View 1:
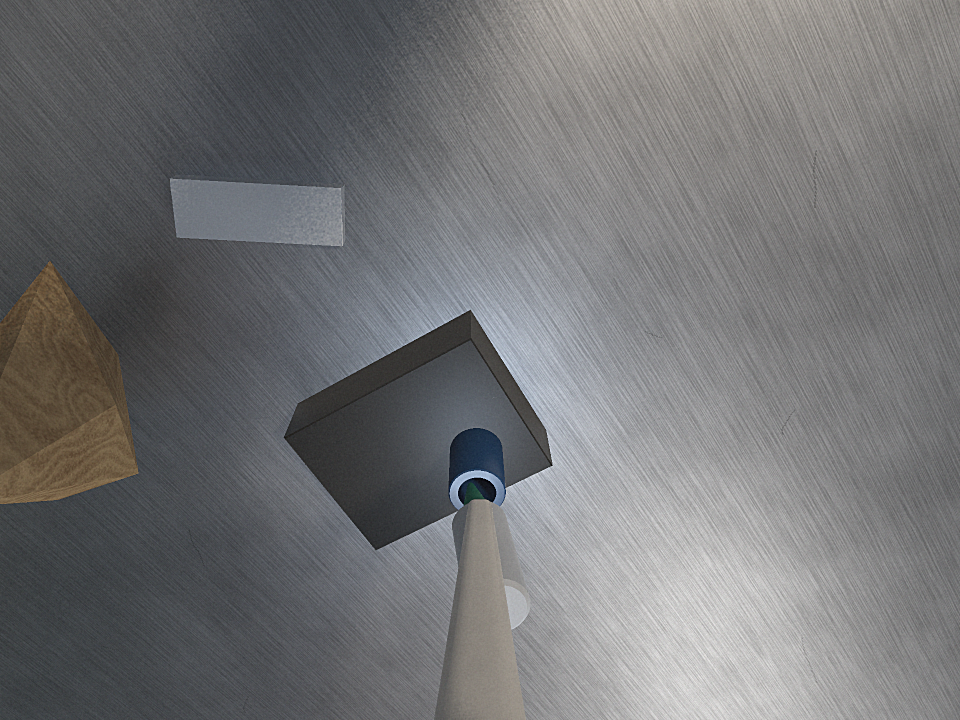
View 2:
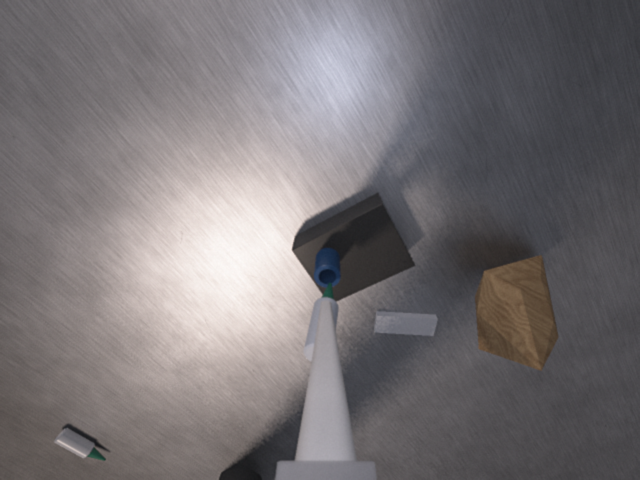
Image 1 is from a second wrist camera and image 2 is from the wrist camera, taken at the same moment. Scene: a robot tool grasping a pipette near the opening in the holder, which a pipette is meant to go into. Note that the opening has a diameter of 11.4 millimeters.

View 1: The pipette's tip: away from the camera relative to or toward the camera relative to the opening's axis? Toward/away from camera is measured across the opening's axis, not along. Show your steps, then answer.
View 1: tip at (470, 485), opening at (477, 493)
View 2: tip at (330, 284), opening at (327, 276)
Let g be the gap along the axis, d the offset away from view 1's camera, and s the offset to the right in view 1
s ≈ -1.8 mm
In view 1 it looks -2.3 mm out along the axis: 0.59 g + 0.81 d + 0.01 s = -2.3
In view 2 it looks 4.6 mm out along the axis: 0.54 g - 0.84 d + 0.02 s = 4.6
Solving: g = 2.0 mm, d = -4.3 mm
=> toward

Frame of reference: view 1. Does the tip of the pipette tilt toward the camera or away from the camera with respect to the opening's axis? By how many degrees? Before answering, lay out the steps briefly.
If it were straight, the pipette would be seen about 35° from end-on
It's seen about 30° from end-on
Its rear end leans 35 - 30 = 5° toward the camera, so its tip points away from the camera
=> away, 5 degrees

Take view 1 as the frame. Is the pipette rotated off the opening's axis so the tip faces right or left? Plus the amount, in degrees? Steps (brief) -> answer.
Tip at (470, 485)
10 mm back along its center line: (474, 503)
If it were straight, that would be at (470, 506)
The difference has a component of 3.9 px right
At about 3.6 px/mm, that's 3.9 / 3.6 = 1.1 mm
Its rear end leans asin(1.1 / 10) = 6° that way, so its tip points left
=> left, 6 degrees

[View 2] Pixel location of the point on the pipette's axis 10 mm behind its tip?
(328, 294)

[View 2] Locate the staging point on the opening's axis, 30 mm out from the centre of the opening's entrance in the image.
(326, 306)

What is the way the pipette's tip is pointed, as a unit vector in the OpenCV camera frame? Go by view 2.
[0.12, -0.52, 0.84]

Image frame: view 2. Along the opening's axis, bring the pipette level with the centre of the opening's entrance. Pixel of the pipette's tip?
(330, 282)

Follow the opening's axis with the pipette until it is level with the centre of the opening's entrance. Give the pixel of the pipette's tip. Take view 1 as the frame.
(470, 481)

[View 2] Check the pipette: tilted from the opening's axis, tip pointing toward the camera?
yes

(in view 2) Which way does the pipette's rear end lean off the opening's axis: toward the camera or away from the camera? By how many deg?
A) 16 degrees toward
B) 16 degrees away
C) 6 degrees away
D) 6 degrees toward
C
